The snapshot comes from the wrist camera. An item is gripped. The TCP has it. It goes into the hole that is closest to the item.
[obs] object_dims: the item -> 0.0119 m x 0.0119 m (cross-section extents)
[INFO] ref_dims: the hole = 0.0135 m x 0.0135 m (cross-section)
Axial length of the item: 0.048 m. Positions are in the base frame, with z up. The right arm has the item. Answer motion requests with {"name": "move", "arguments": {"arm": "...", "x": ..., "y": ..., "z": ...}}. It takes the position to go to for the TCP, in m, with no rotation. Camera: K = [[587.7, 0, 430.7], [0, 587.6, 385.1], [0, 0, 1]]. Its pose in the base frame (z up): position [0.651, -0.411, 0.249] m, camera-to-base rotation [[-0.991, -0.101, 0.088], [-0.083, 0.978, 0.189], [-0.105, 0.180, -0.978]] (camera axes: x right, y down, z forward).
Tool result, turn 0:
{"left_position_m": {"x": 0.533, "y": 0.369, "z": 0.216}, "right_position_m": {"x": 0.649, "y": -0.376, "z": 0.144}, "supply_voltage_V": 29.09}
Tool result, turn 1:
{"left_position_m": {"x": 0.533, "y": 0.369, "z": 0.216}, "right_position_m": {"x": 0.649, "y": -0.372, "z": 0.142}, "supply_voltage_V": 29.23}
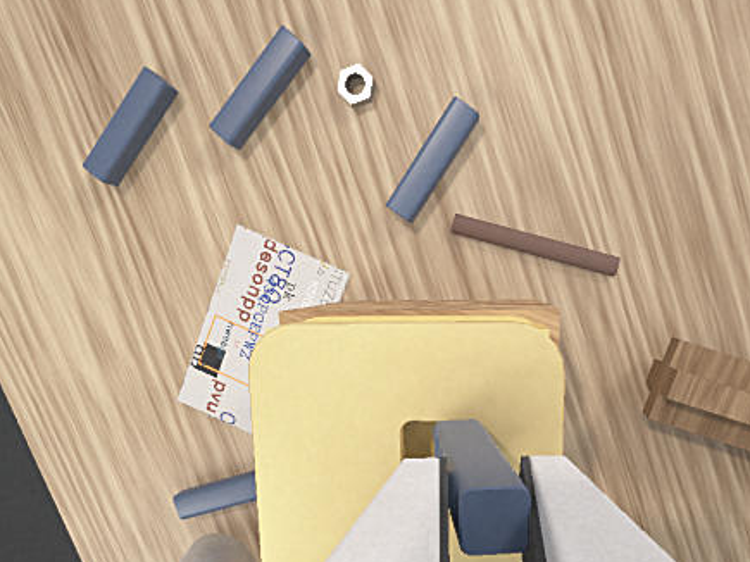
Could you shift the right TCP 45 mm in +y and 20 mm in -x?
{"name": "move", "arguments": {"arm": "right", "x": 0.629, "y": -0.327, "z": 0.142}}
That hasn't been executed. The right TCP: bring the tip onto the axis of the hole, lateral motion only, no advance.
{"name": "move", "arguments": {"arm": "right", "x": 0.657, "y": -0.369, "z": 0.142}}
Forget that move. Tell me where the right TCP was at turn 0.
{"x": 0.649, "y": -0.376, "z": 0.144}
